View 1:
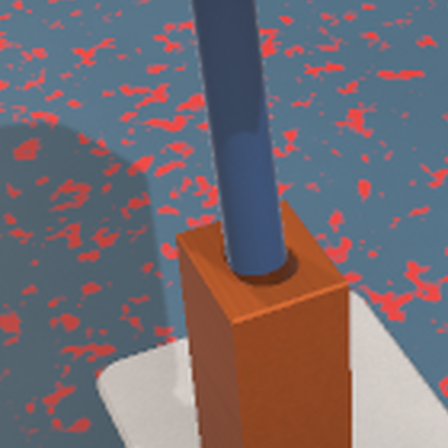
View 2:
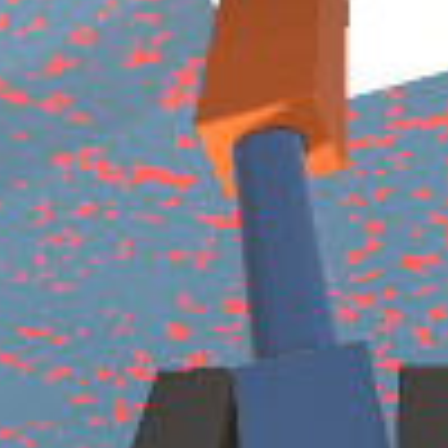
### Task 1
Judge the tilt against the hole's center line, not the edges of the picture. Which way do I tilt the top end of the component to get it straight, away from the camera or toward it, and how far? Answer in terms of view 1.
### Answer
Toward the camera, 9 degrees
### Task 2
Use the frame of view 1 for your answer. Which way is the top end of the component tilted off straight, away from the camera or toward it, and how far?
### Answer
Away from the camera, 9 degrees
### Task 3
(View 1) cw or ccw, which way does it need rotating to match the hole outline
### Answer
ccw
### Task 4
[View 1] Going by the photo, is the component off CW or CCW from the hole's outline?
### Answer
It's off 16° CW.
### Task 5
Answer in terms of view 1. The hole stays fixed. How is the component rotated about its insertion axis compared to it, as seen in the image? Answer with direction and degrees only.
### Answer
clockwise 16 degrees
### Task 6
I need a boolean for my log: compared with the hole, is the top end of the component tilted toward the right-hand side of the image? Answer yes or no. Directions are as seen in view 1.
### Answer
no
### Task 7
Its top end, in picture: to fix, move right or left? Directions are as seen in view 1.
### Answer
right
